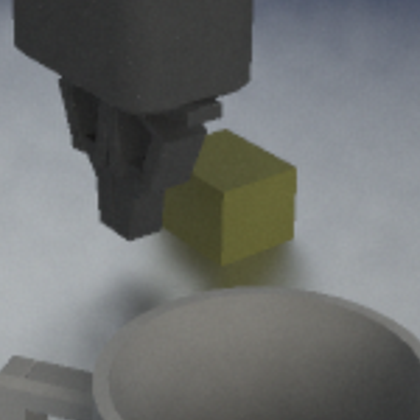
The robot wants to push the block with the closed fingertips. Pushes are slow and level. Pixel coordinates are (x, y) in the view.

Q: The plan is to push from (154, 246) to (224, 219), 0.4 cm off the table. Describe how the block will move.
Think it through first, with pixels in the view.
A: In the view, it goes mostly right.
The center of mass is at (223, 194). Projected to the push's height, it's at (223, 220).
The push's line passes through the center of mass.
Pushing right, through the center of mass, slides it with almost no turn.
Answer: It slides along with almost no turn.
